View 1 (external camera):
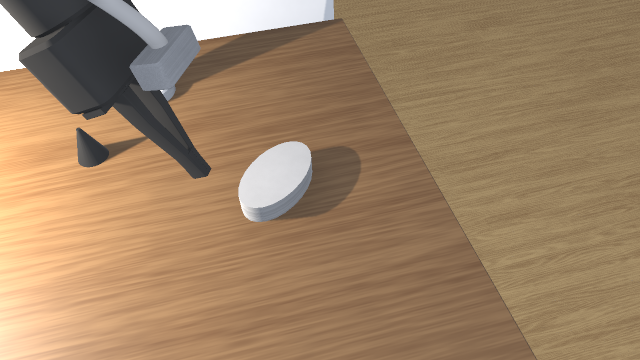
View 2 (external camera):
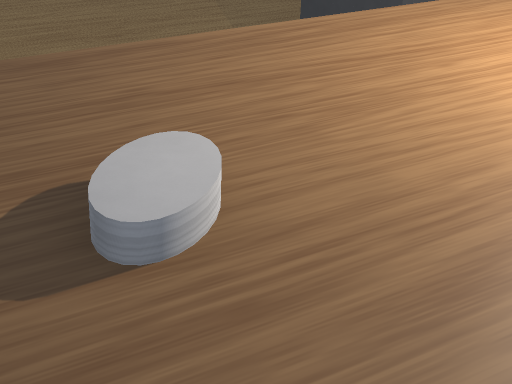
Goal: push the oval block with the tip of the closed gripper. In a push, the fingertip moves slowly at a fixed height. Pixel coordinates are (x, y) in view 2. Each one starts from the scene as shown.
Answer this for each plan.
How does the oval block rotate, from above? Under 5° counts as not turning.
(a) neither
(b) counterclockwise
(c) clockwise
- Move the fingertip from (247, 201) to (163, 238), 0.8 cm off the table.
c
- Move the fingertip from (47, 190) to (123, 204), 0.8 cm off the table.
b
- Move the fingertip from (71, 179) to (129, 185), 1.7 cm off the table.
a
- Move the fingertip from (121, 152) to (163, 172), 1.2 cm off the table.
c
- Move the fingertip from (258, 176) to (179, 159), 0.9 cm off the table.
b
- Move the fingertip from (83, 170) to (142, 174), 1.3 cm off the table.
c
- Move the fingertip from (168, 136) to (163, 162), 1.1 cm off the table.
a
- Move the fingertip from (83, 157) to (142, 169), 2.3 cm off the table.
c
